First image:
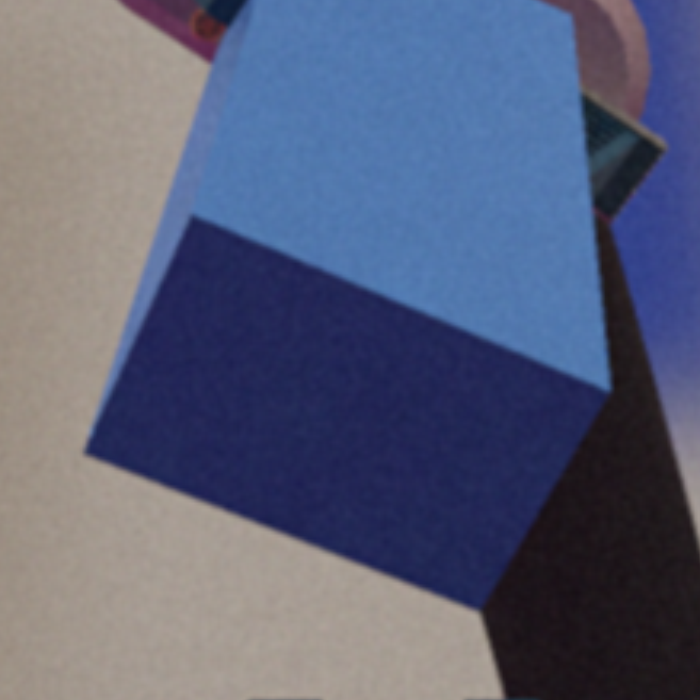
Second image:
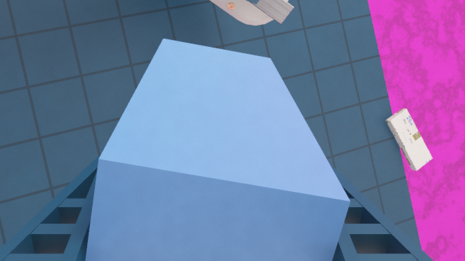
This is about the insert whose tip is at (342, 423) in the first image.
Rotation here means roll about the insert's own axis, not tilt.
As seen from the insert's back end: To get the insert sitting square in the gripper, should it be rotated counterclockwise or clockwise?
counterclockwise
